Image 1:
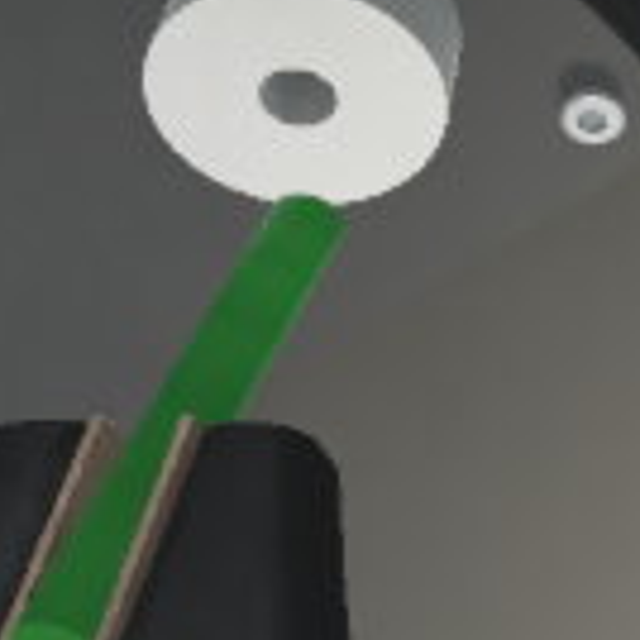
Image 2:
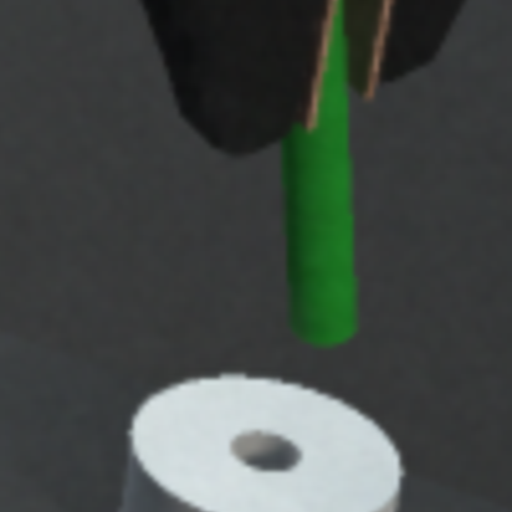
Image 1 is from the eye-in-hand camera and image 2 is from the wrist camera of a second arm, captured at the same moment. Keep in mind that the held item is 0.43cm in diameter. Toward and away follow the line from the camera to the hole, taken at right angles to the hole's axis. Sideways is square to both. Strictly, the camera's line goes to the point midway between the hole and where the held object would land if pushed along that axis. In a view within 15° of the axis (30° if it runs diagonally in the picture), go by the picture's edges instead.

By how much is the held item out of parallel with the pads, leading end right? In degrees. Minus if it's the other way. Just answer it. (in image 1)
0
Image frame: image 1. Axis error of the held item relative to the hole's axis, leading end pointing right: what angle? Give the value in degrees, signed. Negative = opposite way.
11
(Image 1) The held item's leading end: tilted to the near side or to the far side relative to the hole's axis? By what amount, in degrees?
Near side, 6°
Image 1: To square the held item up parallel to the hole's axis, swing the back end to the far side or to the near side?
Near side
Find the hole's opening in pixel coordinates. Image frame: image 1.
(298, 97)
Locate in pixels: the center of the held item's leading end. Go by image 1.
(308, 218)
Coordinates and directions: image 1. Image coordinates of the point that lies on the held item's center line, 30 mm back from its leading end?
(86, 594)
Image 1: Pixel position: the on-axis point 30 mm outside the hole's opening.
(205, 421)
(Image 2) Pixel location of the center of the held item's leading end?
(323, 324)
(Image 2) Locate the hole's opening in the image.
(265, 451)
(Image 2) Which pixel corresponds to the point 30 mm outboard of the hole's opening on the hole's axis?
(320, 66)
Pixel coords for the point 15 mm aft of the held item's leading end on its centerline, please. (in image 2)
(314, 145)
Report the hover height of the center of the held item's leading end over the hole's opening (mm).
10.7 mm
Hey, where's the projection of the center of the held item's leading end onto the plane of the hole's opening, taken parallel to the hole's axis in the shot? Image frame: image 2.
(303, 458)
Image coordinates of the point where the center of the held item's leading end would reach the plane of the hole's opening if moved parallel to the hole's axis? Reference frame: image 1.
(335, 116)
